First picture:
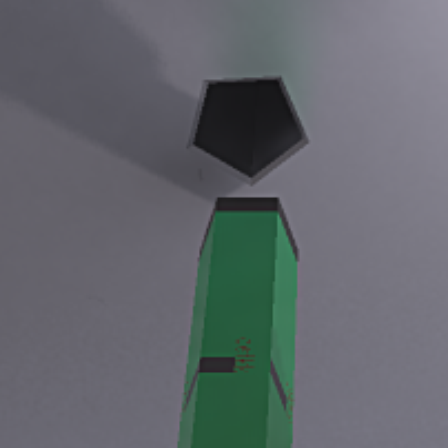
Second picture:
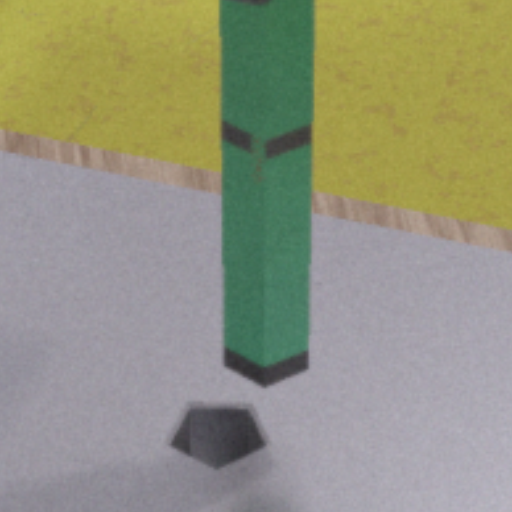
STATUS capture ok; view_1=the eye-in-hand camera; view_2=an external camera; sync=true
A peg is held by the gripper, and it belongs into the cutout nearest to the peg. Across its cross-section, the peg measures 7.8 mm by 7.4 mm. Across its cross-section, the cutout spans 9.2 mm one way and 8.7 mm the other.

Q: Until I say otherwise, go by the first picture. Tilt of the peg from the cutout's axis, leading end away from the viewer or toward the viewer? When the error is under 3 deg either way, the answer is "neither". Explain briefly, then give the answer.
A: Leading end at (248, 232)
20 mm back along its center line: (239, 358)
If it were straight, that would be at (239, 358)
The difference has a component of 0.0 px away from the viewer
At about 12.08 px/mm, that's 0.0 / 12.08 = 0.0 mm
Its back end leans asin(0.0 / 20) = 0° that way
Final answer: neither
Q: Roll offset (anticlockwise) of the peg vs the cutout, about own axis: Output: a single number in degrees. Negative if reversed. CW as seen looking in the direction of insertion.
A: -3
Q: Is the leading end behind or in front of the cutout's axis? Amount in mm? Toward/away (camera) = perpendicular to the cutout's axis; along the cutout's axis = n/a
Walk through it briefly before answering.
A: The first picture: leading end at (248, 232), cutout at (246, 127)
The second picture: leading end at (267, 362), cutout at (218, 431)
Let g be the gap along the axis, d the offset away from the first picture's camera, and s the offset to the right in the first picture
s ≈ 0.9 mm
In the first picture it looks 8.3 mm out along the axis: 0.41 g + 0.91 d - 0.01 s = 8.3
In the second picture it looks 6.3 mm out along the axis: 0.75 g - 0.32 d + 0.59 s = 6.3
Solving: g = 9.7 mm, d = 4.8 mm
Final answer: Behind, 4.8 mm
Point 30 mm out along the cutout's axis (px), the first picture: (231, 301)
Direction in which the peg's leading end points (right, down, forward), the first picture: [0.00, -0.51, 0.86]
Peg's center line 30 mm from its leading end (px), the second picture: (268, 89)
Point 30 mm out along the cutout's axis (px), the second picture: (214, 174)
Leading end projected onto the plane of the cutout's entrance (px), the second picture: (266, 441)
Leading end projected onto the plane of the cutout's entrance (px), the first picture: (252, 180)
